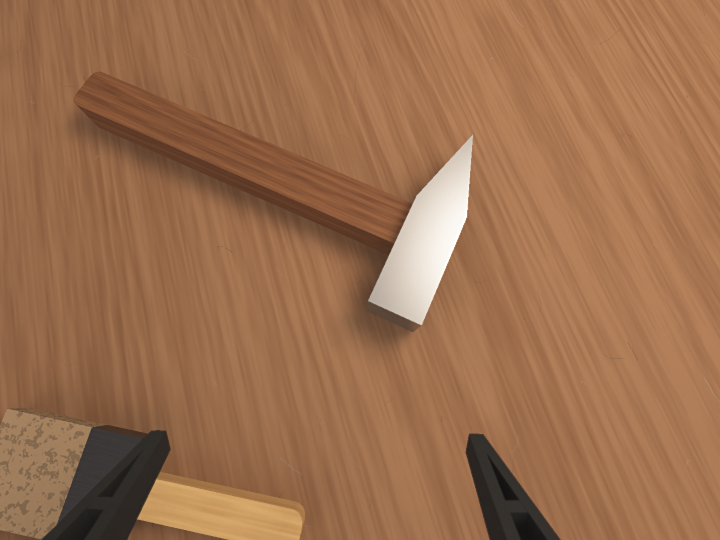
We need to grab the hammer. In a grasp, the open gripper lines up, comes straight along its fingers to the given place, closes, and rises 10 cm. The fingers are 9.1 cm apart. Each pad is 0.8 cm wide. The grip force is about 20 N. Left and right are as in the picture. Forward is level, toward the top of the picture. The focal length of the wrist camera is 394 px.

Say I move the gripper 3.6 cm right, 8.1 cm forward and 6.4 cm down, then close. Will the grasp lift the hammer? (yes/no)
no
